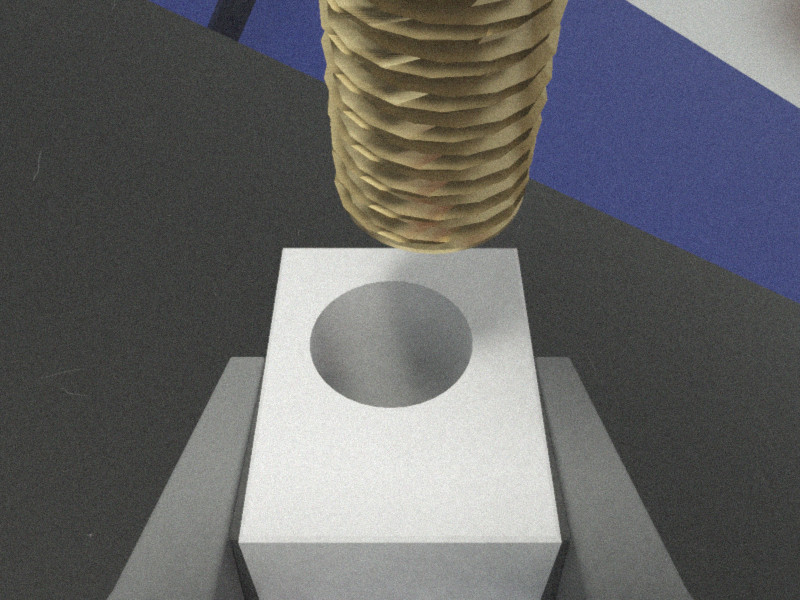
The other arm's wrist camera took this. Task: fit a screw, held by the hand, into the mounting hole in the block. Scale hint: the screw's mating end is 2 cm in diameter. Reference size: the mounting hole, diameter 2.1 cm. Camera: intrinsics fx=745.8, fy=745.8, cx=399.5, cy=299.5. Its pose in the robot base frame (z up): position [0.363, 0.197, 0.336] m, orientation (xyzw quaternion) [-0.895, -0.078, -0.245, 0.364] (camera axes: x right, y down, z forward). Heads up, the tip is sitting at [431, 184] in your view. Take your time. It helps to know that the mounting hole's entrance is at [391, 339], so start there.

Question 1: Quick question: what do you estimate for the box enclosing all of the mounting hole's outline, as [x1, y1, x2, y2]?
[309, 281, 472, 407]
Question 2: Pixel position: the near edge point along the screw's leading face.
[431, 252]
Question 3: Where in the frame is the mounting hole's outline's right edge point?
[472, 340]
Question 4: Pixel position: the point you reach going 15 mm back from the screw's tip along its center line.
[437, 65]
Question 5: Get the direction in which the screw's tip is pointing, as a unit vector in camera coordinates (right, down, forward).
[-0.01, 0.57, 0.82]
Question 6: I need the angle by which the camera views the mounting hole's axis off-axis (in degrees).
39
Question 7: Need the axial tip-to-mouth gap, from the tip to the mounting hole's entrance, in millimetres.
25
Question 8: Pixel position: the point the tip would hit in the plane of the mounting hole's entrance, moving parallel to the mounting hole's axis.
[424, 338]
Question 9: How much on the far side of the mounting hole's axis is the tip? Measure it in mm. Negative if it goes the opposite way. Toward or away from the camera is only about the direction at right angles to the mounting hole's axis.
0
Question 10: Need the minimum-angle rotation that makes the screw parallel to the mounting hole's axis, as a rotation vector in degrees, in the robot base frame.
[-6, 0, -4]
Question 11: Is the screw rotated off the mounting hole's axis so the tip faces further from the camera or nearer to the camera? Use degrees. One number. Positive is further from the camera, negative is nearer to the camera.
7
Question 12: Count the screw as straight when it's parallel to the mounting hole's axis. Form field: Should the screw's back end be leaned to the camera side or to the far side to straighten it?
The back end should be leaned 7° to the far side.
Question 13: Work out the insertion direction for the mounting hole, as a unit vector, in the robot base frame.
[0.50, 0.03, -0.87]
